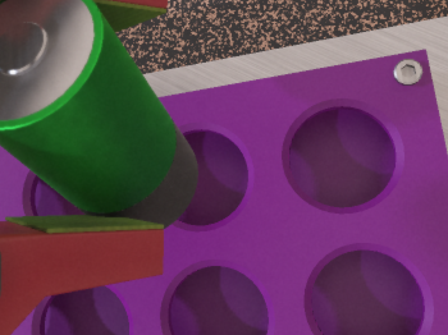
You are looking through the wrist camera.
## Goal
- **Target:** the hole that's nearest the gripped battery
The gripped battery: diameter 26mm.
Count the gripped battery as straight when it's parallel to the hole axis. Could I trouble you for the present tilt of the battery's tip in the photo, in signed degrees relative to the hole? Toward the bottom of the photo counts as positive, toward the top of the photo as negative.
+16°
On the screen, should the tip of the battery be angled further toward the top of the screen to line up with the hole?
Yes
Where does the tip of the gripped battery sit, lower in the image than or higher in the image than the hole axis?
lower
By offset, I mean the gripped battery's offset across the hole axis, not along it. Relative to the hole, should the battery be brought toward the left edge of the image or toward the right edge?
It should be brought toward the right edge.
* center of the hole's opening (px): [198, 176]
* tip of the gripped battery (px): [140, 180]
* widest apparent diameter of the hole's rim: 98 px
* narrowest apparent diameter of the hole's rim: 95 px
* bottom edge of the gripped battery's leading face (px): [133, 238]
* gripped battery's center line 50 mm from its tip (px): [22, 51]
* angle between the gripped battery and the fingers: 44°
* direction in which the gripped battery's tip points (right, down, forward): [0.36, 0.43, 0.83]
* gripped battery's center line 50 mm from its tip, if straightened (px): [43, 139]
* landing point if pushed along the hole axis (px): [180, 197]
